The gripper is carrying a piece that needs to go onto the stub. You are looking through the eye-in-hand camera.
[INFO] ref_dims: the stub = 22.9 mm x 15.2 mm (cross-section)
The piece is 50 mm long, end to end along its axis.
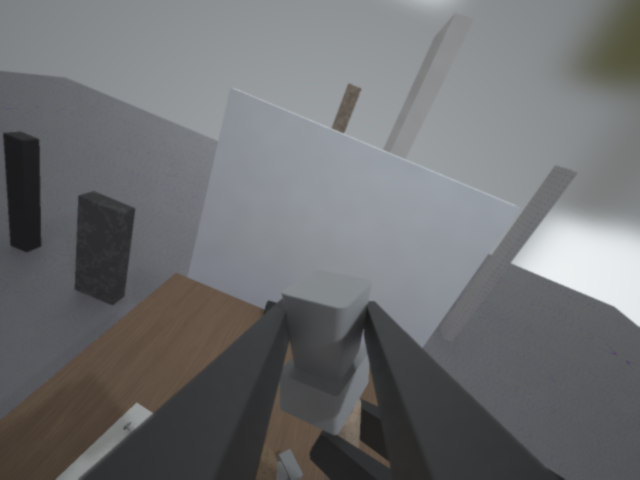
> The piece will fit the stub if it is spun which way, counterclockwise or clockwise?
counterclockwise
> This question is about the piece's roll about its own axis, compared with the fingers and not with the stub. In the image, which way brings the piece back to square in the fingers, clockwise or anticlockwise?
anticlockwise
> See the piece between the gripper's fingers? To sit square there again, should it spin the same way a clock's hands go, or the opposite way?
It should spin the opposite way to a clock's hands, by 27°.
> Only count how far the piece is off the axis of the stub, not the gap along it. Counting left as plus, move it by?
-7.7 mm
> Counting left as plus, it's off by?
7.7 mm
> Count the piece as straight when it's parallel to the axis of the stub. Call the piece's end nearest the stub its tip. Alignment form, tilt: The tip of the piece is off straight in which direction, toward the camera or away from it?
The tip is off straight by 3° away from the camera.
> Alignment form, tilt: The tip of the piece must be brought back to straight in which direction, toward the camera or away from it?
The tip must be brought back 3° toward the camera.
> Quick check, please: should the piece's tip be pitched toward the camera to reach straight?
Yes
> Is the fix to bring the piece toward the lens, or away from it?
Away from the lens, 10.0 mm.
